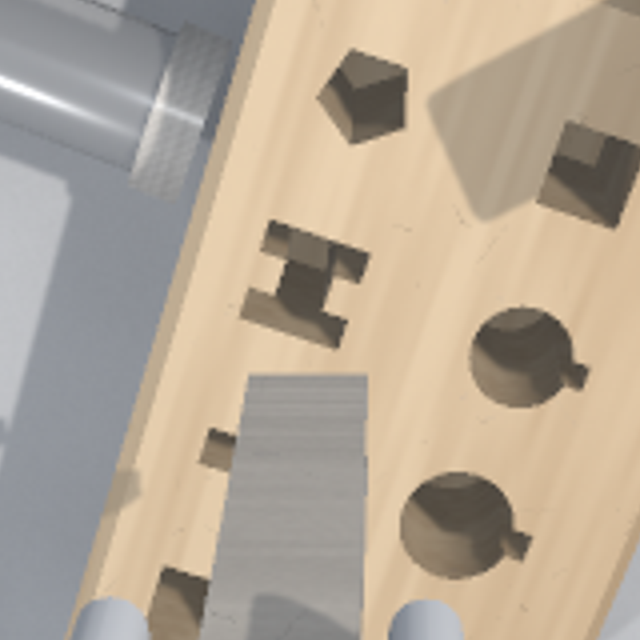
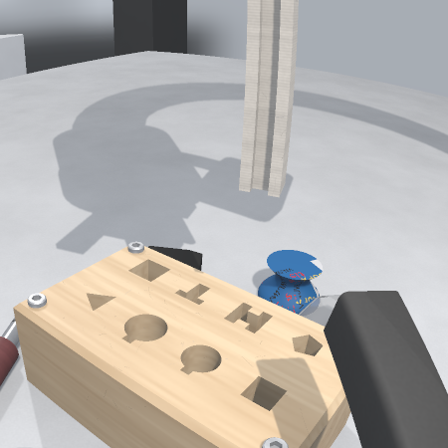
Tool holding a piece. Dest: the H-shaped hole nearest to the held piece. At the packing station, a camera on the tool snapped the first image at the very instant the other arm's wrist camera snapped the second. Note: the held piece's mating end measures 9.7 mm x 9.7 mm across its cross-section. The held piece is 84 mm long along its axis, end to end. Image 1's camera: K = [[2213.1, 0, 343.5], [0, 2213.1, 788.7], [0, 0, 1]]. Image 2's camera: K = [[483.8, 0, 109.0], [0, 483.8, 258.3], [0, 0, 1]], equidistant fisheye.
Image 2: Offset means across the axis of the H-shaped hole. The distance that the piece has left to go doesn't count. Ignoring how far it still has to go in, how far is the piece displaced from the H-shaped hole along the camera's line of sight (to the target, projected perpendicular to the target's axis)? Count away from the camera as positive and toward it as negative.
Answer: -1.8 mm

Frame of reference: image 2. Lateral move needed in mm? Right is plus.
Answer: 0.8 mm

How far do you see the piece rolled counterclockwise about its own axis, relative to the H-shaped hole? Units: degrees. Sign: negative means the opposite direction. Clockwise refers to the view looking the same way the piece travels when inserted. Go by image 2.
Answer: 18.5
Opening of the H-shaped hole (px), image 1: (304, 285)
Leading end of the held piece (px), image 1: (308, 431)
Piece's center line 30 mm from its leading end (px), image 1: (293, 576)
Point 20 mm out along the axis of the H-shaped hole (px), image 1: (296, 348)
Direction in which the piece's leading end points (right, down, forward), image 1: [0.02, -0.48, 0.87]
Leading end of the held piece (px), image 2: (262, 186)
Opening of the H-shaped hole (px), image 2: (248, 317)
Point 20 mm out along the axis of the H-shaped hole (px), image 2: (257, 256)
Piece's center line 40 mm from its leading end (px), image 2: (273, 18)
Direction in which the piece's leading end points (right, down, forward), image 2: [0.04, 0.86, 0.51]
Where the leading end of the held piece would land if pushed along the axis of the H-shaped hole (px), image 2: (245, 320)
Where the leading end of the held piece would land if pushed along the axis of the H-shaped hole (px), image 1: (323, 291)
